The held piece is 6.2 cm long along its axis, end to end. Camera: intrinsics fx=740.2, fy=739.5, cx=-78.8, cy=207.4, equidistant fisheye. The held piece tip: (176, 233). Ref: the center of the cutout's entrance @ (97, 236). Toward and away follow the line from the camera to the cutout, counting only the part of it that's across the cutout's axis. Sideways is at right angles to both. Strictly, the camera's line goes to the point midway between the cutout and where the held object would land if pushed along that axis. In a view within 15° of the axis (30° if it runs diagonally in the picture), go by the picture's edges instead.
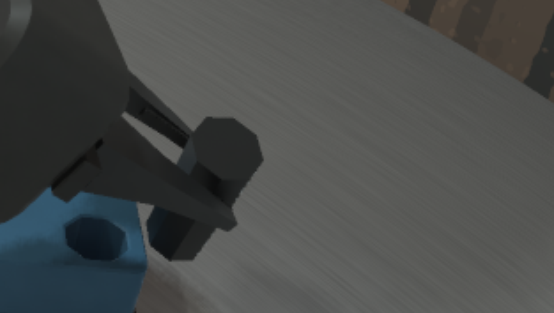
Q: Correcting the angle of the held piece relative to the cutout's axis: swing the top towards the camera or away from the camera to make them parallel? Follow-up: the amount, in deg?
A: 21 degrees away

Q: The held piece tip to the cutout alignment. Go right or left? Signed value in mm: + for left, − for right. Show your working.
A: Tip at (176, 233), cutout at (97, 236)
Gap along the axis ≈ 4.8 mm
Pushed straight in, it lands at (173, 242)
Its miss has a component of 74.9 px right
Scale that way ≈ 2.48 px/mm
Offset = 74.9 / 2.48 = 30.2 mm
Final answer: 30.2
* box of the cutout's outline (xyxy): [65, 215, 128, 259]
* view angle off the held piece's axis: 32 degrees
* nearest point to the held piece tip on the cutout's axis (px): (99, 227)
